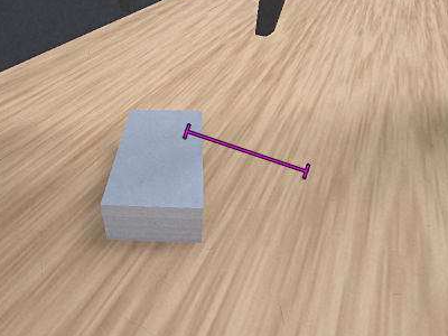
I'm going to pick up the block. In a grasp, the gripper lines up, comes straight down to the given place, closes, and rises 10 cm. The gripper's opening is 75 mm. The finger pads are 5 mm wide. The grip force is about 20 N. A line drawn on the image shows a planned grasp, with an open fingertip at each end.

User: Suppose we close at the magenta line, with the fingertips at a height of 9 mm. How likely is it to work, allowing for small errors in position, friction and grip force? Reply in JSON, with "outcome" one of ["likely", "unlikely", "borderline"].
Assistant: {"outcome": "unlikely"}
